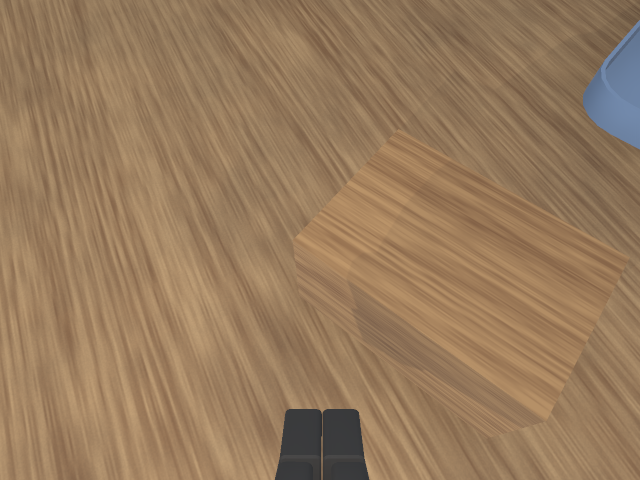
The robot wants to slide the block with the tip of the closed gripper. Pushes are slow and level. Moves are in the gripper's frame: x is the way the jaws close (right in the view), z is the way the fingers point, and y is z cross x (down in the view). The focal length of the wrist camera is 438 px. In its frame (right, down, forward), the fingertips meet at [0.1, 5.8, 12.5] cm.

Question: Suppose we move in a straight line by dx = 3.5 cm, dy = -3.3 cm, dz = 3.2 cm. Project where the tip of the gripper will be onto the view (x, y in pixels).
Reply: [424, 293]

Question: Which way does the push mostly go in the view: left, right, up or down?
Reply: up

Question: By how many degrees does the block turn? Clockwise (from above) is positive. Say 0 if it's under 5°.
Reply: 0
